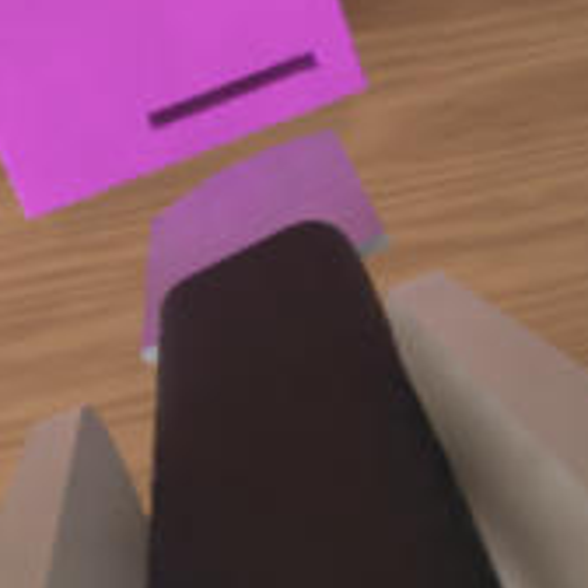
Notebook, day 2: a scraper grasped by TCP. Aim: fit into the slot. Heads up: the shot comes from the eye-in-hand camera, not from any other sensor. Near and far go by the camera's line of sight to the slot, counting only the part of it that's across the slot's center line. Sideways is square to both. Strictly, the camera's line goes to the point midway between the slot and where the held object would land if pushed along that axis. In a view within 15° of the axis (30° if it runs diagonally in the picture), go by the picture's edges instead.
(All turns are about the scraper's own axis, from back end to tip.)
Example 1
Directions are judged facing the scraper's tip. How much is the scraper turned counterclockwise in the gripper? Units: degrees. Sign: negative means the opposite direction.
-7
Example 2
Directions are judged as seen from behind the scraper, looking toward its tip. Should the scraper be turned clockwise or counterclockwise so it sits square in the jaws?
clockwise
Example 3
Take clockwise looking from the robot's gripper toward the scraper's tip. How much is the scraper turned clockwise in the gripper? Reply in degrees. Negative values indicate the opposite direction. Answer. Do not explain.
-7
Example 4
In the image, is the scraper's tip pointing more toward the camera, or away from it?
away
